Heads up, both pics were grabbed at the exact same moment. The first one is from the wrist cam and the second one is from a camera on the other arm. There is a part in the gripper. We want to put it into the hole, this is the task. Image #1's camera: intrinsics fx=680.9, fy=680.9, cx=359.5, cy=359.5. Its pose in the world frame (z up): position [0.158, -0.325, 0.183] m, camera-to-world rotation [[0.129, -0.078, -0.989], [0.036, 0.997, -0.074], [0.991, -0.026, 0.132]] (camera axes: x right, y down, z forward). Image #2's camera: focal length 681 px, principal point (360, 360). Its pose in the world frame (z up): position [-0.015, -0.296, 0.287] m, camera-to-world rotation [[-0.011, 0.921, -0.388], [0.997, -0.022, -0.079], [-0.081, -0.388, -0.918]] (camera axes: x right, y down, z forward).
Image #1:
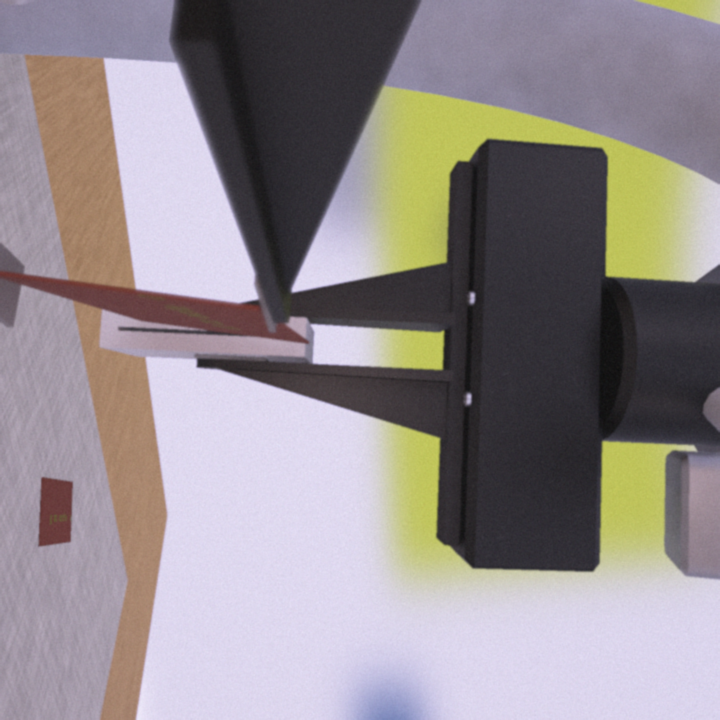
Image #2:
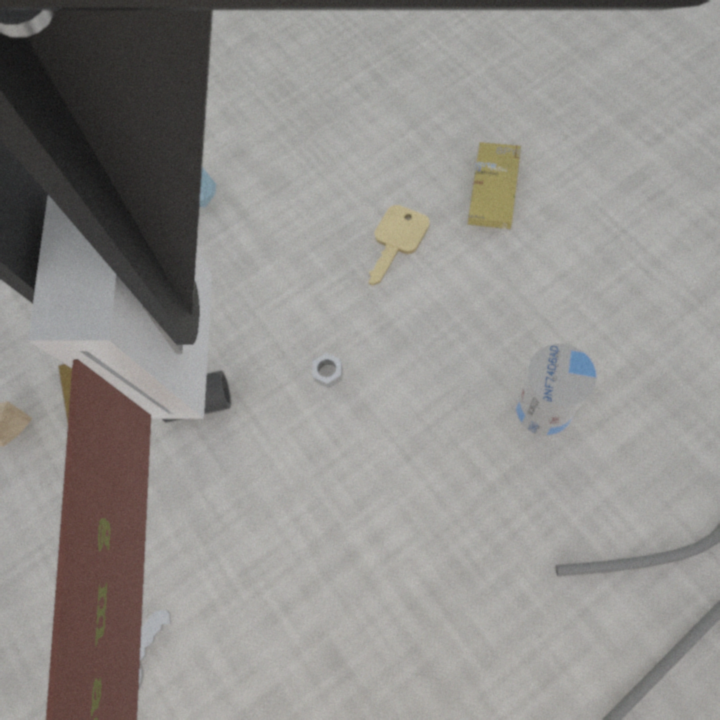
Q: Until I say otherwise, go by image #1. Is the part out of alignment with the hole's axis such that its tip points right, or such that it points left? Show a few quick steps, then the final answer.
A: Tip at (225, 331)
50 mm back along its center line: (176, 312)
If it were straight, that would be at (184, 307)
The difference has a component of 7.7 px left
At about 4.12 px/mm, that's 7.7 / 4.12 = 1.9 mm
Its rear end leans asin(1.9 / 50) = 2° that way, so its tip points right
Final answer: right

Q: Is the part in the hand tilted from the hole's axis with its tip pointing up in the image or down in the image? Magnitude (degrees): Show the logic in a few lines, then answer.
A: Tip at (225, 331)
50 mm back along its center line: (176, 312)
If it were straight, that would be at (184, 307)
The difference has a component of 4.6 px down in the image
At about 4.08 px/mm, that's 4.6 / 4.08 = 1.1 mm
Its rear end leans asin(1.1 / 50) = 1° that way, so its tip points up in the image
Final answer: 1° up

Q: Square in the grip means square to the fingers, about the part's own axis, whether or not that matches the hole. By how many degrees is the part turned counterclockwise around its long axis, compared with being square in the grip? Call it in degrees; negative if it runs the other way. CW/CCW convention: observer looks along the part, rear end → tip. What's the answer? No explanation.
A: -7

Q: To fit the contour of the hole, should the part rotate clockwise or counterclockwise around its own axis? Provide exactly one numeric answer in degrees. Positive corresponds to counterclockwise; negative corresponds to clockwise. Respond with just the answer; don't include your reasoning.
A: 5
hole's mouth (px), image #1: (203, 332)
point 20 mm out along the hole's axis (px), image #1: (187, 324)
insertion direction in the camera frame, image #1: [0.00, 0.07, 1.00]
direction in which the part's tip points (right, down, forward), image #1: [0.04, 0.05, 1.00]
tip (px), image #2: (120, 392)
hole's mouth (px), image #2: (136, 388)
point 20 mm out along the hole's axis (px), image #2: (127, 489)
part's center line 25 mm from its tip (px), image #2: (112, 528)
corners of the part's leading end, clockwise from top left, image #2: (75, 360), (81, 360), (150, 413), (146, 413)
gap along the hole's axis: 2.4 mm
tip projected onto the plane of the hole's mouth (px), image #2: (121, 379)
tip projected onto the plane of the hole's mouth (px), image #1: (226, 332)

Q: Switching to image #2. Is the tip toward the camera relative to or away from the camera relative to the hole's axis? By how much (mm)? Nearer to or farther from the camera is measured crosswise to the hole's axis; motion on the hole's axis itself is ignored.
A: 7.0 mm toward

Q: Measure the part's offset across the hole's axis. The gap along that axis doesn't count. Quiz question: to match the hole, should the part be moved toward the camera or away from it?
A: Away from it

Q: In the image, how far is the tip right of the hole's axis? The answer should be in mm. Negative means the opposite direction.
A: -2.9

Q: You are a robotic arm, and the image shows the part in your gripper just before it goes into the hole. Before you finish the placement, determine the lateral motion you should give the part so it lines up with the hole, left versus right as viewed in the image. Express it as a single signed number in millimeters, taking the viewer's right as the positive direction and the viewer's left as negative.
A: +2.9 mm
